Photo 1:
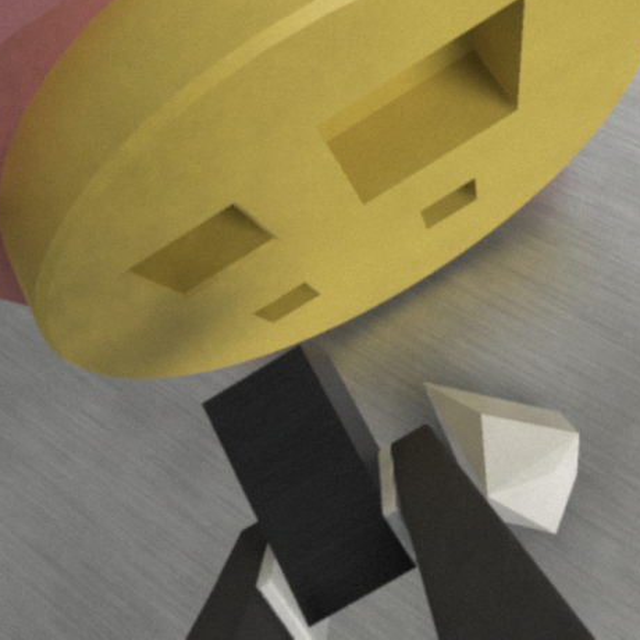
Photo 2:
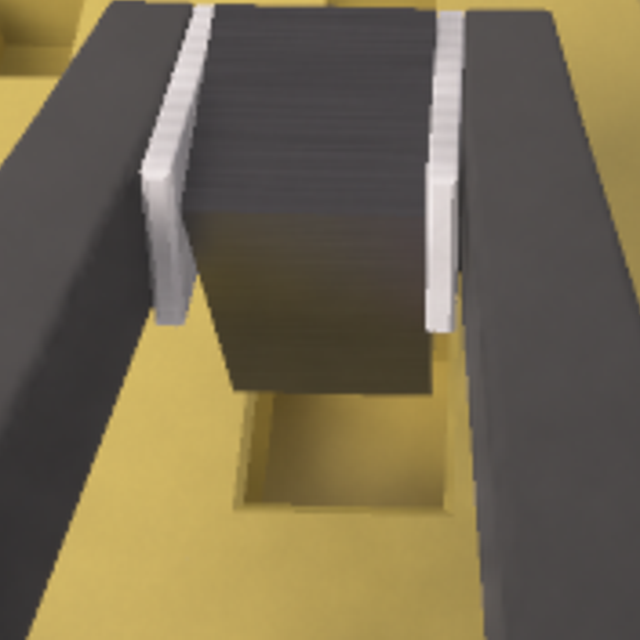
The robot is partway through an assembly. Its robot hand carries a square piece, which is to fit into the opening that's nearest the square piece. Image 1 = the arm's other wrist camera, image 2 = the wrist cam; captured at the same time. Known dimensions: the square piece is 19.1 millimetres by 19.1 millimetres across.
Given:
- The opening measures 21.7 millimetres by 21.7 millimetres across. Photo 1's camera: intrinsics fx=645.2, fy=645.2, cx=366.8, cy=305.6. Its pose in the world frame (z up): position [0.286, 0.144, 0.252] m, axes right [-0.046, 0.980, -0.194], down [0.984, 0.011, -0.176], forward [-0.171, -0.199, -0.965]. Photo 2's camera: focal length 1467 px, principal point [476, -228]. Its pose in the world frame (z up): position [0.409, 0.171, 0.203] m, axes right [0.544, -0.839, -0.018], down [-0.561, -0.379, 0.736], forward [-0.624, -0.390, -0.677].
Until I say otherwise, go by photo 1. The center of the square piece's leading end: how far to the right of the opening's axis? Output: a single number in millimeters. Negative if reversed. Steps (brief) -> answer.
Tip at [270, 378], opening at [206, 256]
Gap along the axis ≈ 25.7 mm
Pushed straight in, it lands at [208, 258]
Its miss has a component of 0.8 px to the right
Scale that way ≈ 5.47 px/mm
Offset = 0.8 / 5.47 = 0.1 mm
So: 0.1

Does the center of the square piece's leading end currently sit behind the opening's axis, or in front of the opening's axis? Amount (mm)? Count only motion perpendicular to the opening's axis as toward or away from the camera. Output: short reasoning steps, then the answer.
Photo 1: tip at [270, 378], opening at [206, 256]
Photo 2: tip at [340, 297], opening at [350, 400]
Let g be the gap along the axis, d the offset away from photo 1's camera, and s the offset to the right in photo 1
s ≈ 0.1 mm
In photo 1 it looks 23.8 mm out along the axis: 0.91 g + 0.42 d = 23.8
In photo 2 it looks 9.6 mm out along the axis: 0.34 g + 0.83 d + 0.44 s = 9.6
Solving: g = 25.7 mm, d = 1.0 mm
So: Behind, 1.0 mm

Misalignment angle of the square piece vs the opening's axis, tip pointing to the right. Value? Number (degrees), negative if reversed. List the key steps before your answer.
Tip at [270, 378]
30 mm back along its center line: [351, 535]
If it were straight, that would be at [350, 535]
The difference has a component of 0.2 px to the right
At about 6.16 px/mm, that's 0.2 / 6.16 = 0.0 mm
Its tail end leans asin(0.0 / 30) = 0° that way
So: 0
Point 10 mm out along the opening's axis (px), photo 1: [230, 302]
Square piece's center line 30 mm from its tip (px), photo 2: [321, 152]
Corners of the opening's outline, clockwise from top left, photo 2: [265, 304], [450, 308], [444, 506], [242, 501]
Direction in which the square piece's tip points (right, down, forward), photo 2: [-0.01, 0.68, 0.73]
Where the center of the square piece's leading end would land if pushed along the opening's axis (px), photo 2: [352, 390]
